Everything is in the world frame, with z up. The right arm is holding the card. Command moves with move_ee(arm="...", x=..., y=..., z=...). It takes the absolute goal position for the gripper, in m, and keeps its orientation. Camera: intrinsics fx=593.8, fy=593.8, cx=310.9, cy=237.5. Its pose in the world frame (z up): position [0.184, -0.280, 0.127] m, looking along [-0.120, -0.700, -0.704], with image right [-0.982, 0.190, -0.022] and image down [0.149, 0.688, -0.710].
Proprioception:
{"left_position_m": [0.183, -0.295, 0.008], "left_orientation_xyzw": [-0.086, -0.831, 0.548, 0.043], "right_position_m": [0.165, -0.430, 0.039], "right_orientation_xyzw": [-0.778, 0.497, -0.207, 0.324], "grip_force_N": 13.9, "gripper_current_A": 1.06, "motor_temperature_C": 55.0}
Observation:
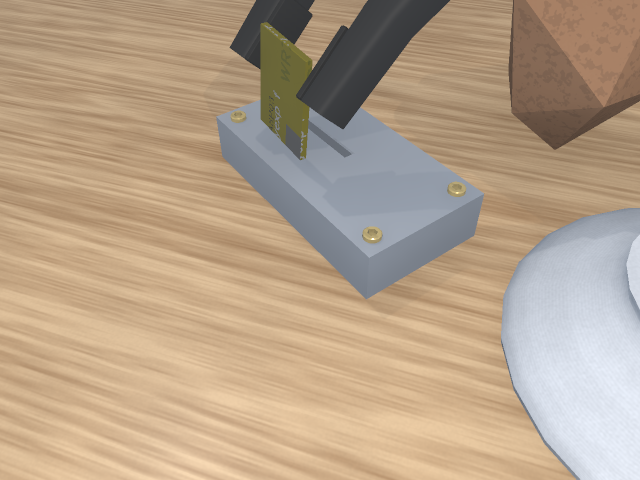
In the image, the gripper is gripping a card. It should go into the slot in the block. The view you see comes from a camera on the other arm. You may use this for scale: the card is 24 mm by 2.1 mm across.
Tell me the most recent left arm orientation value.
[-0.086, -0.831, 0.548, 0.043]

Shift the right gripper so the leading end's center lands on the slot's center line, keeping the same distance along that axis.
move_ee(arm="right", x=0.151, y=-0.434, z=0.039)

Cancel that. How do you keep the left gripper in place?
move_ee(arm="left", x=0.183, y=-0.295, z=0.008)
